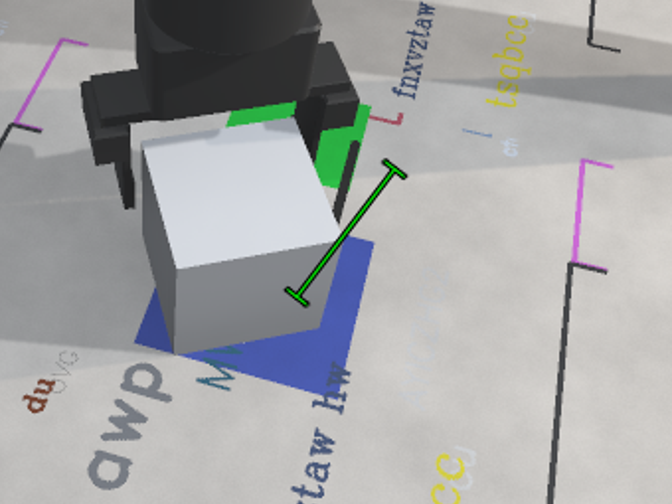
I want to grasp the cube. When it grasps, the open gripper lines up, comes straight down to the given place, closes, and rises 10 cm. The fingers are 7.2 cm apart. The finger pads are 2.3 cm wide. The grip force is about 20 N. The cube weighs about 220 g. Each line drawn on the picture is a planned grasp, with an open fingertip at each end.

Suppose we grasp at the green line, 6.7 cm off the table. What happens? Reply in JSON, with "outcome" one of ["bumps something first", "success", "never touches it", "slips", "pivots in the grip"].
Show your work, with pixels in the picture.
Open fingertips: (296, 296) and (394, 169)
Way in: clear.
Between the pads: nothing. They close 0.4 cm short of it.
Answer: {"outcome": "never touches it"}
